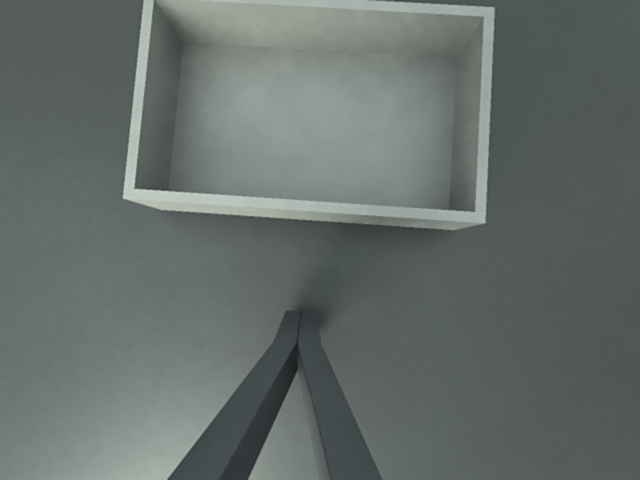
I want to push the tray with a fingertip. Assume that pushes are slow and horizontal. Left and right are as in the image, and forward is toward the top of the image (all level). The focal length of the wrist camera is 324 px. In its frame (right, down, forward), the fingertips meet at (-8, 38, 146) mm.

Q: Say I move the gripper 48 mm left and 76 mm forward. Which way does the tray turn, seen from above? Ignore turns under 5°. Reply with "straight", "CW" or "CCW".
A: CW

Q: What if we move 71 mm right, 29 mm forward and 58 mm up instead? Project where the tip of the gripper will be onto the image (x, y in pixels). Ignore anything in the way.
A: (543, 263)
